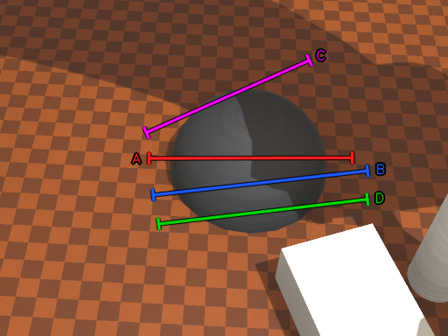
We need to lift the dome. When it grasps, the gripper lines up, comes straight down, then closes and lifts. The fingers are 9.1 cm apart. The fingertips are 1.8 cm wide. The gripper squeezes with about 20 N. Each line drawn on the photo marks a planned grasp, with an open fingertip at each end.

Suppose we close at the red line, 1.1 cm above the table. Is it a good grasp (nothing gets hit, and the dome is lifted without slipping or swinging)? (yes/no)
yes
